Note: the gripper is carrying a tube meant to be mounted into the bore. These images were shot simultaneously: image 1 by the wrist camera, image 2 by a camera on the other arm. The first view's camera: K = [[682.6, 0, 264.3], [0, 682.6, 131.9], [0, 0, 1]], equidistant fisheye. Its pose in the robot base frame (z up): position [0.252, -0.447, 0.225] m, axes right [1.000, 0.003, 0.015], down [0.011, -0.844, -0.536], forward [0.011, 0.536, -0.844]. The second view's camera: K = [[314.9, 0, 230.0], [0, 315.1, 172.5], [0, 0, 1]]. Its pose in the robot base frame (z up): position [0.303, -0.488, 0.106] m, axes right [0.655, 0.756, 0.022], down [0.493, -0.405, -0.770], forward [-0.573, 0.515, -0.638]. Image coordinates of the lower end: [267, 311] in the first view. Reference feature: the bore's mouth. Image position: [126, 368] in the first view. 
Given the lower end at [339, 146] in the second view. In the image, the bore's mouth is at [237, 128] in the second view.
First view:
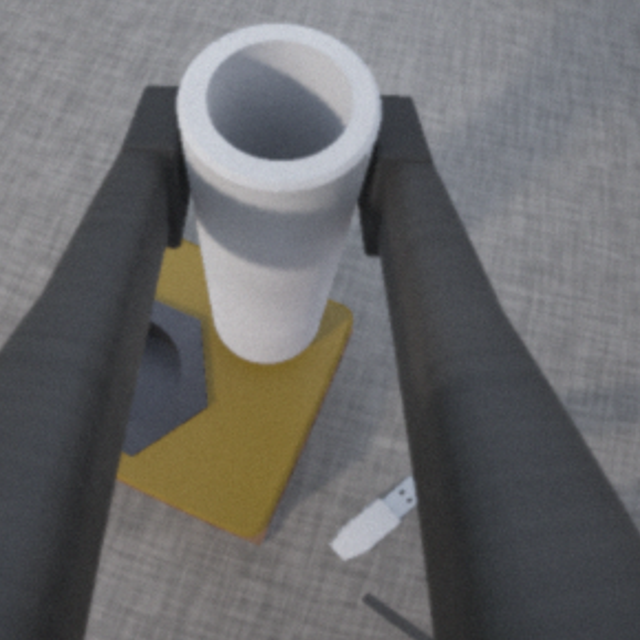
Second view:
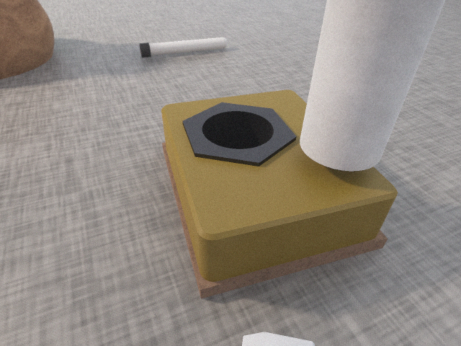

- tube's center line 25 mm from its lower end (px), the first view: [268, 281]
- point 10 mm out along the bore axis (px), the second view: [238, 108]
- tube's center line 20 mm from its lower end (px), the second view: [353, 98]
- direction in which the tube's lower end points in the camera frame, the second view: [-0.02, 0.77, 0.64]
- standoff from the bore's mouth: 4.7 mm
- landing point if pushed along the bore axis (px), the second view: [336, 155]
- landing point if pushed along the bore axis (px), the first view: [266, 316]
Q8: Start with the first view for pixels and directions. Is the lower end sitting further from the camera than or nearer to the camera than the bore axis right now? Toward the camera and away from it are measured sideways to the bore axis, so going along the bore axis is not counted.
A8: further
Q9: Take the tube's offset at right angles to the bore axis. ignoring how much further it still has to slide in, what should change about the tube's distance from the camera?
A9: make it closer
